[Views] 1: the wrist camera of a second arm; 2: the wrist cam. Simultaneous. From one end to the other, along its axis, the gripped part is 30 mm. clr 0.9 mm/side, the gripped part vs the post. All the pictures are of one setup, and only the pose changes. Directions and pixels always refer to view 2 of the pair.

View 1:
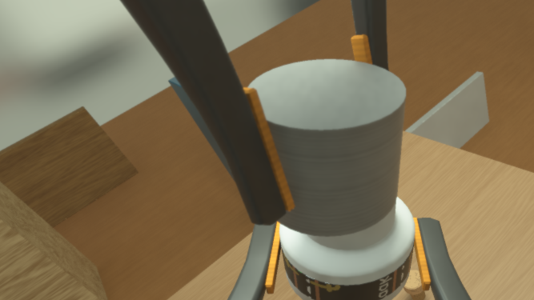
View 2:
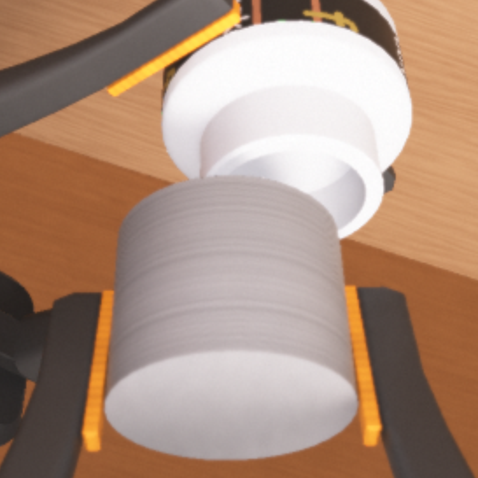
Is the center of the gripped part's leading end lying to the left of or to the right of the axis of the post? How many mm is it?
11.0 mm left
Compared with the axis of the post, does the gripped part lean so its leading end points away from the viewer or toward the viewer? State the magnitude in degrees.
0°

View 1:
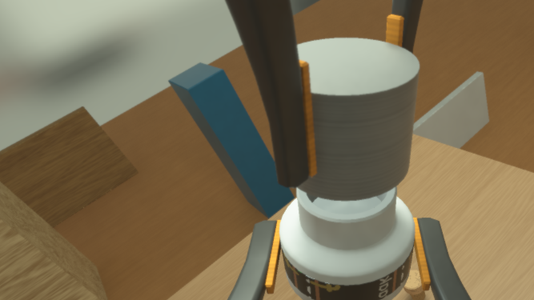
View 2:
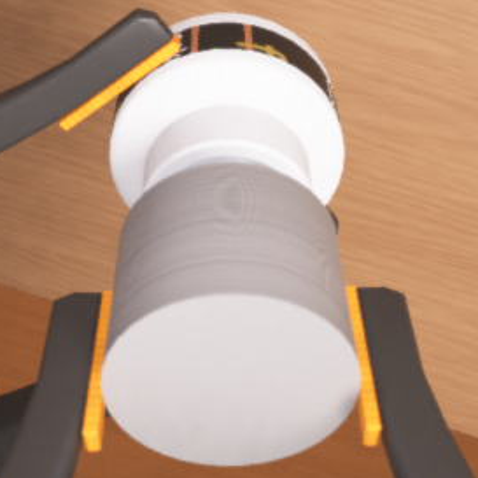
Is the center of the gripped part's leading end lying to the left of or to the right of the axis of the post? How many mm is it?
0.0 mm
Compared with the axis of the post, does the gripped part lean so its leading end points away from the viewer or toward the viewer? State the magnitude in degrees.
0°
